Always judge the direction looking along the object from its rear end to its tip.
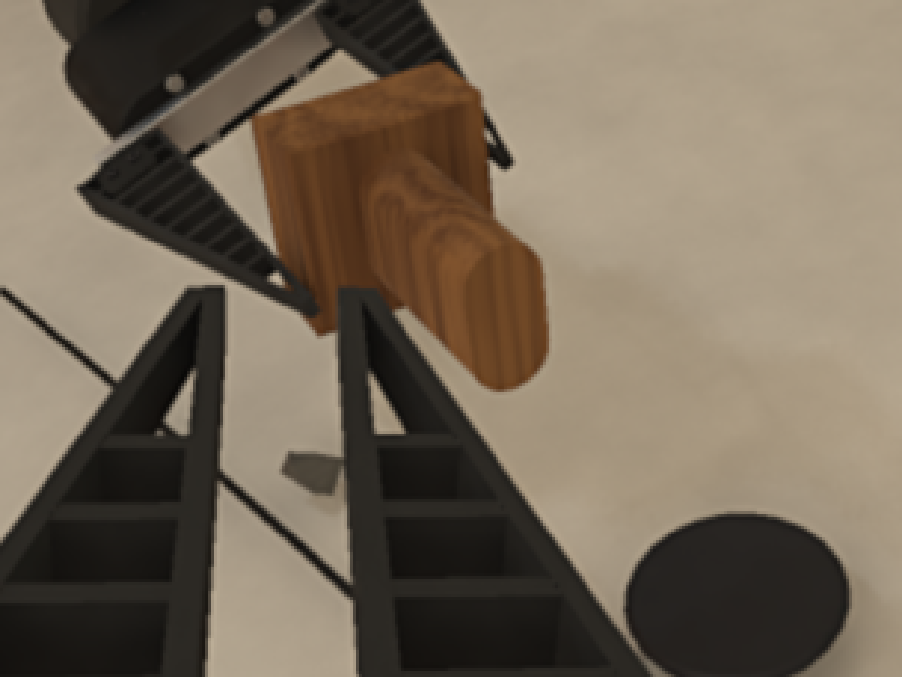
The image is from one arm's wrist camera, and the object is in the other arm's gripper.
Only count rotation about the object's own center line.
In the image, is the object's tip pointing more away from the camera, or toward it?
toward
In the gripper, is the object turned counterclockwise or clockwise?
counterclockwise
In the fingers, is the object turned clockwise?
no
